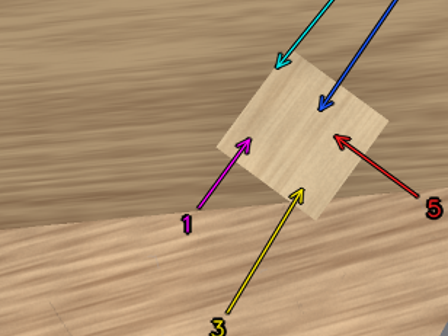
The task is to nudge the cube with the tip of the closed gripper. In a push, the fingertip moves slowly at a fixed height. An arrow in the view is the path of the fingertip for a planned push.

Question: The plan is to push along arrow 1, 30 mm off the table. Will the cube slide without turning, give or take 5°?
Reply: No
